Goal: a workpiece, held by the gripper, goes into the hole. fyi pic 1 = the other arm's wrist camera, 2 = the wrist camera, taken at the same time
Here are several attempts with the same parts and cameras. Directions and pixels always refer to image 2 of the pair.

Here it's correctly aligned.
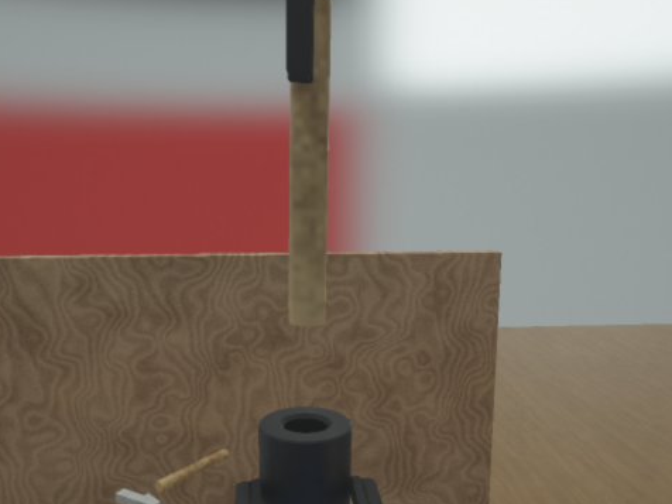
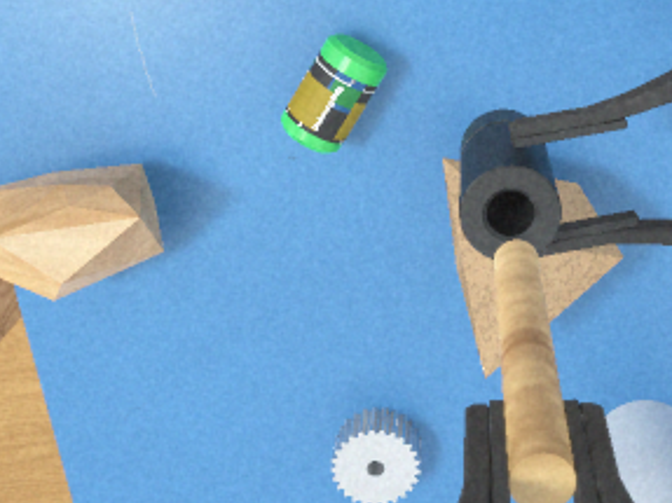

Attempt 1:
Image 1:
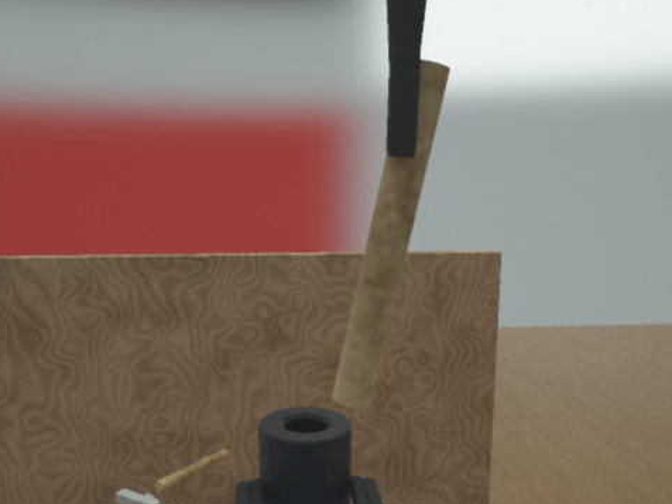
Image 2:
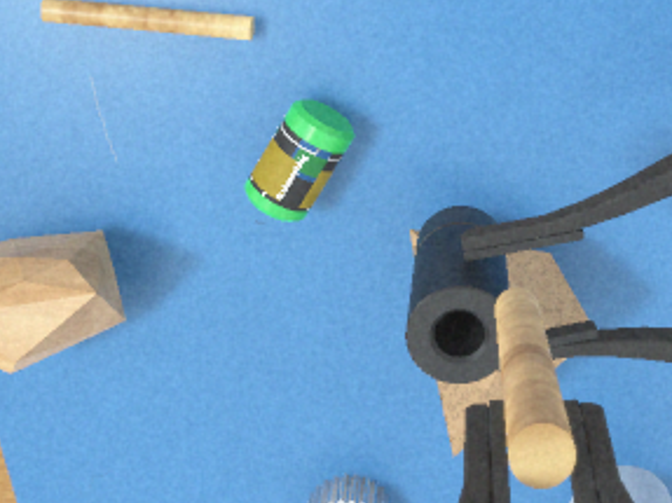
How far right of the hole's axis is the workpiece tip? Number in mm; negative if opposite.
11.4
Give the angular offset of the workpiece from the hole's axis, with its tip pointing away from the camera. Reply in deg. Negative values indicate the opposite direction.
11
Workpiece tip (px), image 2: [517, 309]

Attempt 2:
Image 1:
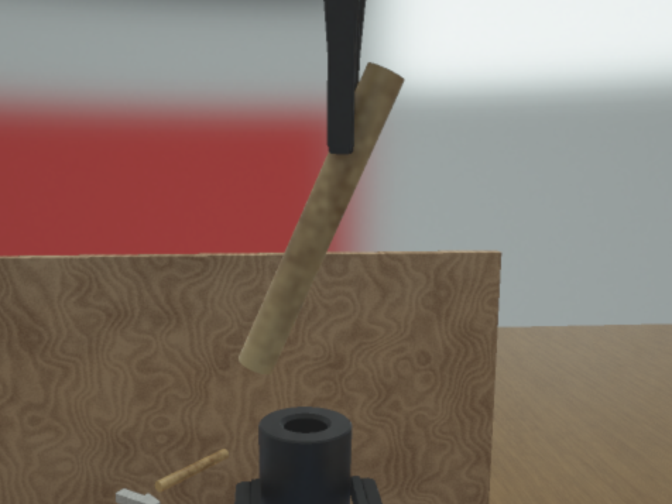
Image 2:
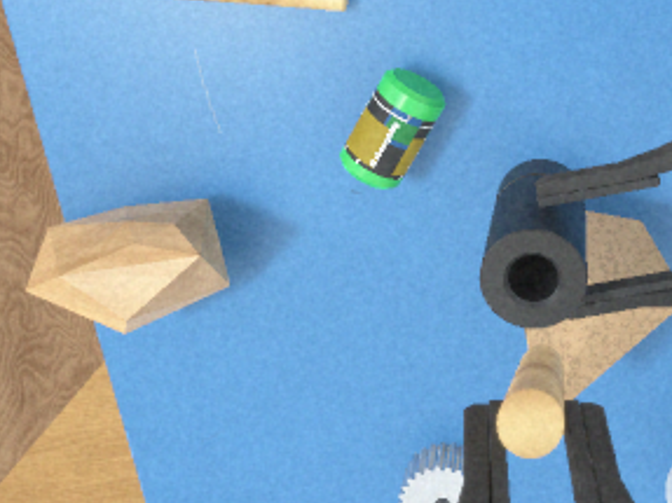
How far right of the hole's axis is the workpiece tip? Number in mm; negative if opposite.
3.1
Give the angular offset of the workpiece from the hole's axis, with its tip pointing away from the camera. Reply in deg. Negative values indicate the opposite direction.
23
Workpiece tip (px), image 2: [542, 367]

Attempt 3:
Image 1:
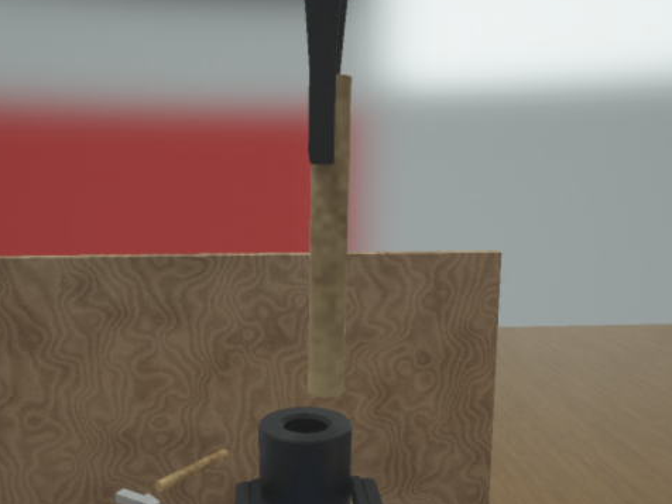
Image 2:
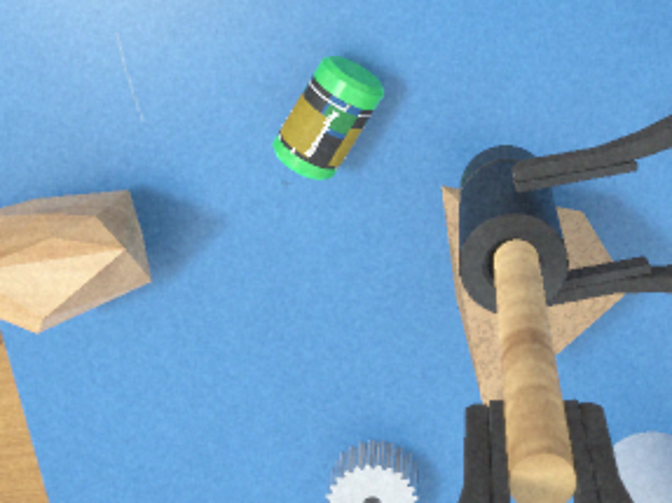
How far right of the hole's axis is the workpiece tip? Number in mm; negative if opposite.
0.6
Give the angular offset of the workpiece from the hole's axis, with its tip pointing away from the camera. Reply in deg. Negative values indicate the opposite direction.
0
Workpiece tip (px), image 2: [516, 260]

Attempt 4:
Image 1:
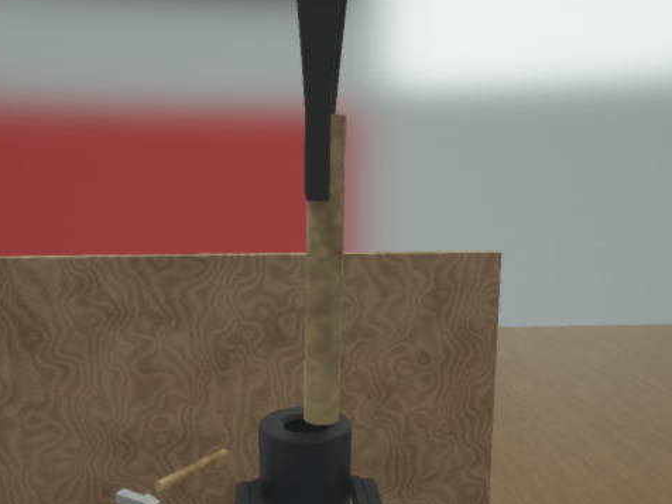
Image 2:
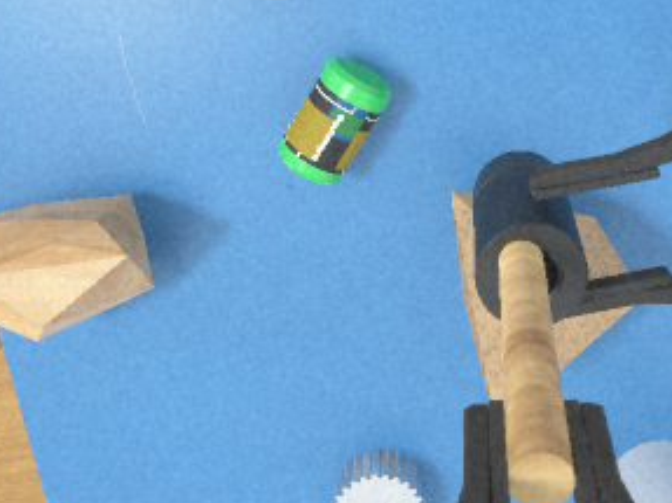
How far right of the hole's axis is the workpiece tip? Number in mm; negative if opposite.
-1.6
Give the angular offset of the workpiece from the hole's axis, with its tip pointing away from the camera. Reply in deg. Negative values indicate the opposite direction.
0
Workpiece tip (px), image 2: [521, 261]

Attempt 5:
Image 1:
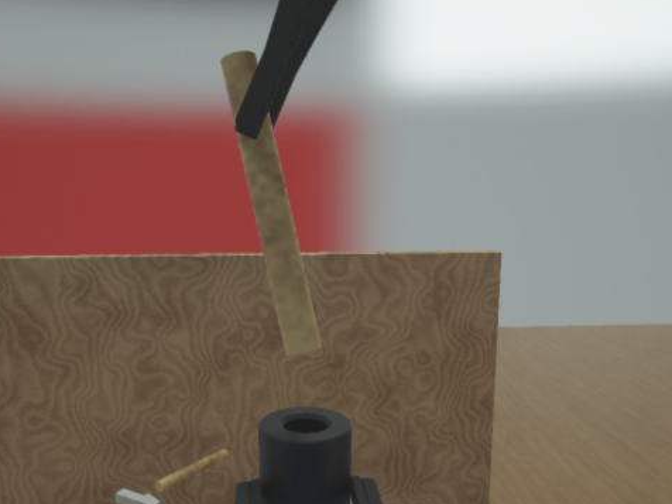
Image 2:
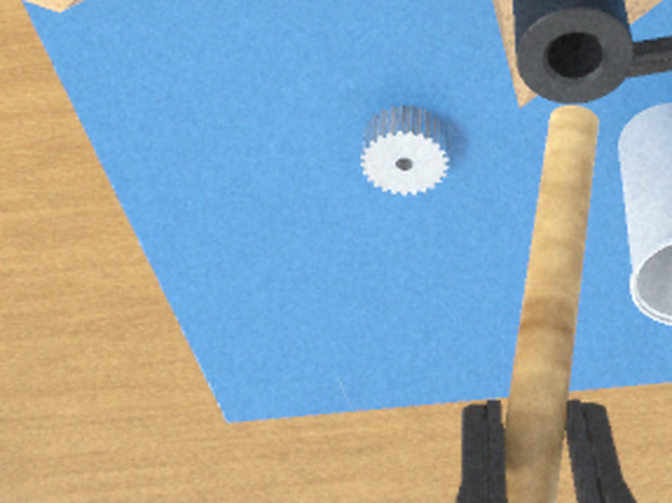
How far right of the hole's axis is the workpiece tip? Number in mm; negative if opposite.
-1.6
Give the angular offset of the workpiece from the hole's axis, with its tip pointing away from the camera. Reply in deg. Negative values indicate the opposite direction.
-13
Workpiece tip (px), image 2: [574, 120]
